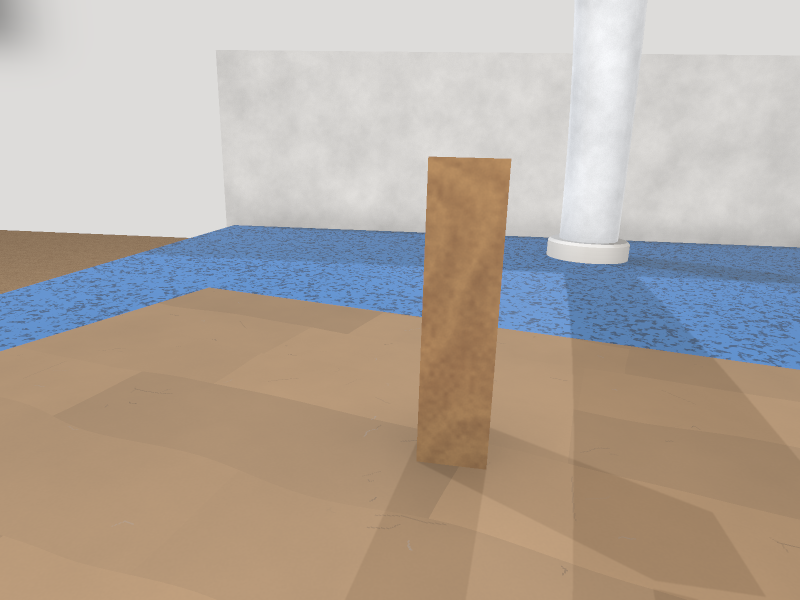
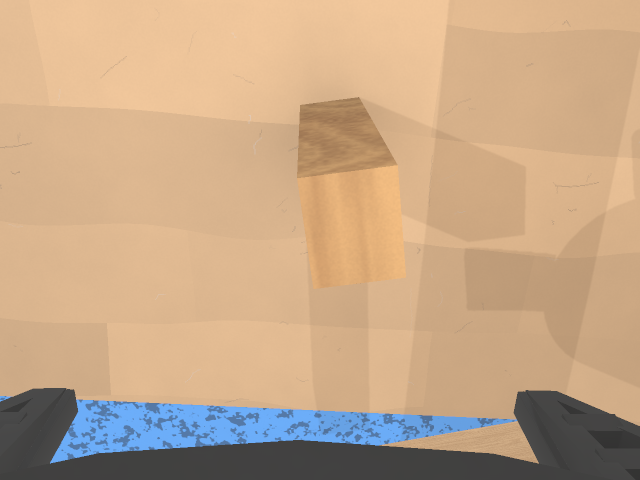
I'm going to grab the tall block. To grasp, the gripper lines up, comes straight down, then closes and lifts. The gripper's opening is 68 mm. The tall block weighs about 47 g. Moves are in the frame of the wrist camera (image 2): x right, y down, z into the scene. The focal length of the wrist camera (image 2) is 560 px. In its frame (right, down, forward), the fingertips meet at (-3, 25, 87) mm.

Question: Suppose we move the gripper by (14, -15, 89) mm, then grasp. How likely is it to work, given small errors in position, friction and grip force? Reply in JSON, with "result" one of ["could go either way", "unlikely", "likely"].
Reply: {"result": "unlikely"}
